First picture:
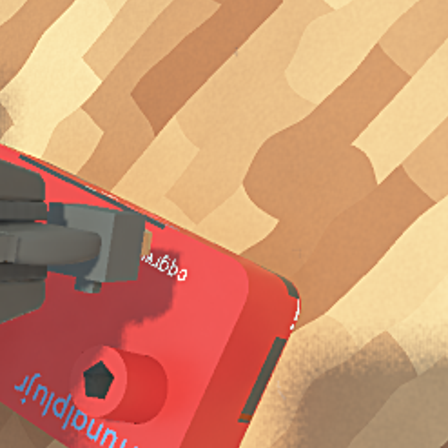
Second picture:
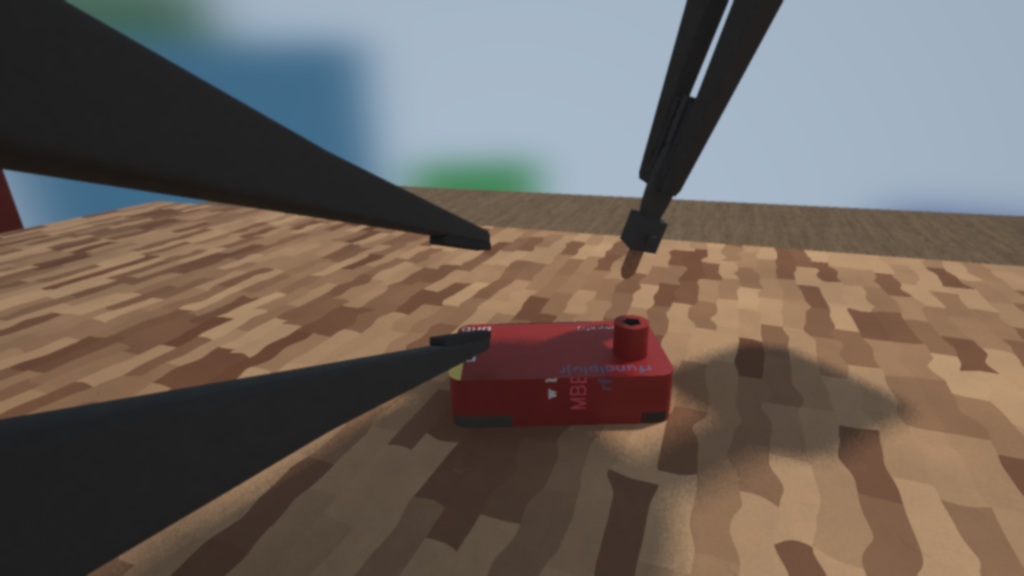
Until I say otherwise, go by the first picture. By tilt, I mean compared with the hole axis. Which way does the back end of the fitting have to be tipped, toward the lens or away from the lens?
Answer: Away from the lens

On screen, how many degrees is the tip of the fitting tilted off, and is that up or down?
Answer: 9°, up

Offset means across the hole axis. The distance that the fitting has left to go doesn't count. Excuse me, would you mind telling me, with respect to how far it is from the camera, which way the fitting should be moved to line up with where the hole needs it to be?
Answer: Farther from the camera

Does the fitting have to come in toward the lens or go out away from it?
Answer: out

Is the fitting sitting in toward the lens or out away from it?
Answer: in

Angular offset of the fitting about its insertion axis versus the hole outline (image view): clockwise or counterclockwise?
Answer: counterclockwise

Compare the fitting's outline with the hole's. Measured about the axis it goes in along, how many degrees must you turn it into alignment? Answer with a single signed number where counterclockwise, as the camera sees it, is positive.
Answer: -13 degrees

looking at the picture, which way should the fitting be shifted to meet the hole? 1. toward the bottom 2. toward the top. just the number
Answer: 1
